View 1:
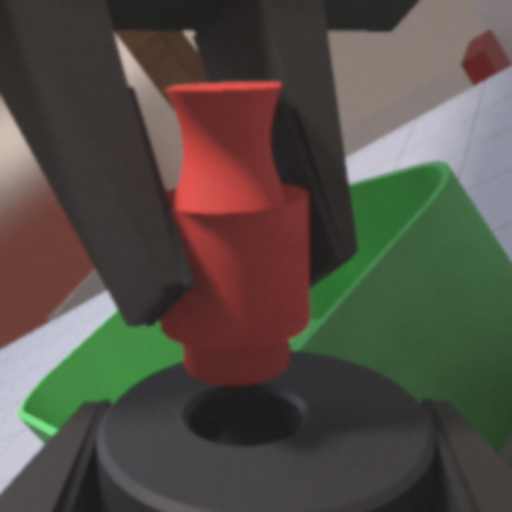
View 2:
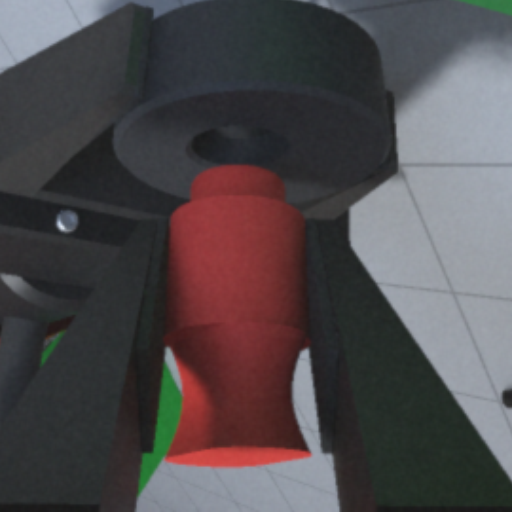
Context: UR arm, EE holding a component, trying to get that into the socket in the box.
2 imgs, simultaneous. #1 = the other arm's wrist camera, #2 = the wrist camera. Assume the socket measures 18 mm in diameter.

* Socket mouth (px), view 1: [245, 412]
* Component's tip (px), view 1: [237, 363]
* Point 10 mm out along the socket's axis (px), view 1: [245, 354]
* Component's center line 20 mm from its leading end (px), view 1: [231, 239]
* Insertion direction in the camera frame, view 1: [0.00, 0.96, 0.28]
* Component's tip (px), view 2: [238, 184]
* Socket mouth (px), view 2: [239, 150]
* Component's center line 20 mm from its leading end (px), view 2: [236, 298]
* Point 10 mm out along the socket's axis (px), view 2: [239, 202]
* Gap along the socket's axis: 7.7 mm
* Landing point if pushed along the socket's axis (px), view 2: [238, 145]
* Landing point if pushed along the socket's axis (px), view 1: [237, 407]
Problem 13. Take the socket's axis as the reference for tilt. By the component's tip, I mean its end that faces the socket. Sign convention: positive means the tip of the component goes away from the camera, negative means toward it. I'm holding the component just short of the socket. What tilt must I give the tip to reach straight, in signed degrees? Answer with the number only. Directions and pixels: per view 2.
-2
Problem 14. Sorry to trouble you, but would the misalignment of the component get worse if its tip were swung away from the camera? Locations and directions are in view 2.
Yes
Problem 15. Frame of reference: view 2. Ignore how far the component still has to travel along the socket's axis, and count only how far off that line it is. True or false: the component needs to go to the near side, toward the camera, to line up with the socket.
False
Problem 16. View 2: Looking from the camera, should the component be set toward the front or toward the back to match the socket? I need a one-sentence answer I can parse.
It should be set toward the back.
